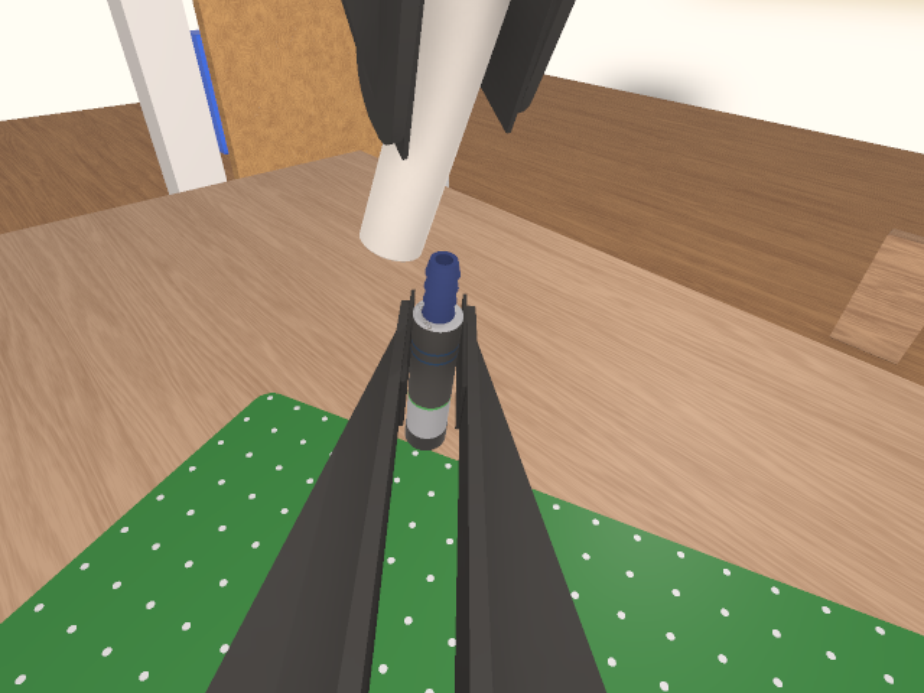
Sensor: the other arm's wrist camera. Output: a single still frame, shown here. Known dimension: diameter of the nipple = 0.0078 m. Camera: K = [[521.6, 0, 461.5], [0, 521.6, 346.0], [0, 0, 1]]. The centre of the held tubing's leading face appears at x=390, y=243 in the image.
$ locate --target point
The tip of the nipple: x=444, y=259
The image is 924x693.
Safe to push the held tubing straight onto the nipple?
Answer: No. Tilt the held tubing's back end 13.5 degrees left and 6.2 degrees to the near side, pivoting on its leading end. Shift the held tubing 11.2 mm right and 0.6 mm to the far side. Then slide it straight on.

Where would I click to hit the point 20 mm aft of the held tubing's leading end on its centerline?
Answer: x=419, y=150

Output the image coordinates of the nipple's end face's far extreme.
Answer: x=444, y=250

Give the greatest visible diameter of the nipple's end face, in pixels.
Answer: 29

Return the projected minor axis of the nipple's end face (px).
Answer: 17

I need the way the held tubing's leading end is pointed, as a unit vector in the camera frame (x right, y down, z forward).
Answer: [-0.34, 0.72, 0.60]

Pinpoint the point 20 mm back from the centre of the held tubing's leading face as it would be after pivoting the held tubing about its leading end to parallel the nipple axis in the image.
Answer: x=392, y=150

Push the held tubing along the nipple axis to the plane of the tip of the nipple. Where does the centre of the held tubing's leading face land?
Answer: x=390, y=257
